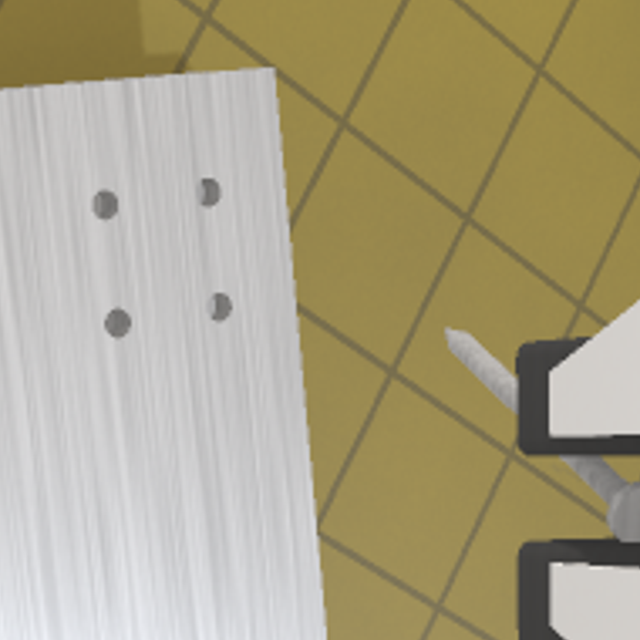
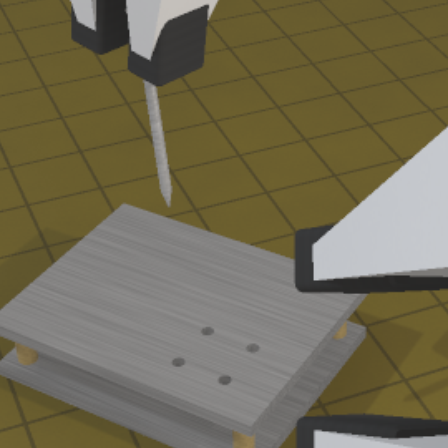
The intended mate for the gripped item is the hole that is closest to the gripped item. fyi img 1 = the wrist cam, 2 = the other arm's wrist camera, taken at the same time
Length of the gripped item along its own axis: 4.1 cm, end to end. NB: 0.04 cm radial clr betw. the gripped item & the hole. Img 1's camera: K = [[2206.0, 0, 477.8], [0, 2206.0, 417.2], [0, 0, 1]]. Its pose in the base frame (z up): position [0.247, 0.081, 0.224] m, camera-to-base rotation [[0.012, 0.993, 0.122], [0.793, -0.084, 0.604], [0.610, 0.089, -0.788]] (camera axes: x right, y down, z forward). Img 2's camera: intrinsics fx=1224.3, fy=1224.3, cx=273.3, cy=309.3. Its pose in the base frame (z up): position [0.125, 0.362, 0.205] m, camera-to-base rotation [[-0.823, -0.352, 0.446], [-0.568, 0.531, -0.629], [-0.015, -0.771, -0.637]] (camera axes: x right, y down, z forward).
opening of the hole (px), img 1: [219, 307]
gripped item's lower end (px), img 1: [446, 329]
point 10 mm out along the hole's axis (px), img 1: [268, 312]
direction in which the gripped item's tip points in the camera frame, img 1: [-0.39, -0.39, 0.84]
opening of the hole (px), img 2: [178, 362]
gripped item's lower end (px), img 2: [168, 206]
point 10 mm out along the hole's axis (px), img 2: [175, 328]
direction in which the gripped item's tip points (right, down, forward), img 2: [0.12, 0.94, 0.32]
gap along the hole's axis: 42.7 mm
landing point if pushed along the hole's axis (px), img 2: [181, 359]
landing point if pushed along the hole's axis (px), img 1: [210, 307]
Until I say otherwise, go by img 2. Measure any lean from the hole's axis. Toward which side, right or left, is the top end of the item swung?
left
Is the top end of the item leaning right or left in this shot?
Left.
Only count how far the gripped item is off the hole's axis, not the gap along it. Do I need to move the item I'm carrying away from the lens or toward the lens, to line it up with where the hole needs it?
I need to move it toward the lens.
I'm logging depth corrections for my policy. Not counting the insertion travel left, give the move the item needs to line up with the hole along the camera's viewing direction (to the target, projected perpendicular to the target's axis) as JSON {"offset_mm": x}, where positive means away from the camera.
{"offset_mm": -0.8}
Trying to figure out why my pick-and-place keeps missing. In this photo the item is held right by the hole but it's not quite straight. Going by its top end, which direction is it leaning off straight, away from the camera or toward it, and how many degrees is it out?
Away from the camera, 21°
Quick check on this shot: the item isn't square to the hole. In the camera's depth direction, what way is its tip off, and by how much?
Toward the camera, 21°
